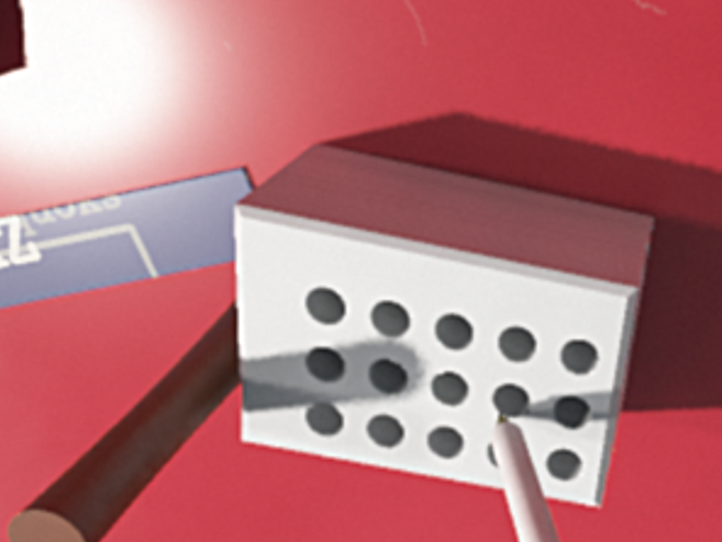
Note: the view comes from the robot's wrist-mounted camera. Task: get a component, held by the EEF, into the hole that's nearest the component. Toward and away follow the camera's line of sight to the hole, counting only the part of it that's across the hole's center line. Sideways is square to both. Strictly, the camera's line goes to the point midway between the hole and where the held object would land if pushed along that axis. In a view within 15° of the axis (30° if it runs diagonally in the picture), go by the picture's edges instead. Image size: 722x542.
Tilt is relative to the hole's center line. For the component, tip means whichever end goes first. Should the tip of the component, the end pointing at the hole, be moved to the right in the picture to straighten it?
Yes
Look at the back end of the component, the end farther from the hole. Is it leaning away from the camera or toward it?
Toward it
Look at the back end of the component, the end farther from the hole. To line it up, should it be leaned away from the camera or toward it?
Away
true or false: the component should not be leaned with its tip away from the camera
true
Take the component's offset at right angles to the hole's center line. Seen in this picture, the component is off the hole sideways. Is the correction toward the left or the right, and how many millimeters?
Toward the right, 1 mm
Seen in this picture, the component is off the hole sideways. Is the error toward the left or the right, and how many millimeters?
Toward the left, 1 mm
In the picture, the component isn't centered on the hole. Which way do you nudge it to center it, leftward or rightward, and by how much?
Rightward, 1 mm
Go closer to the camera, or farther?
Closer.
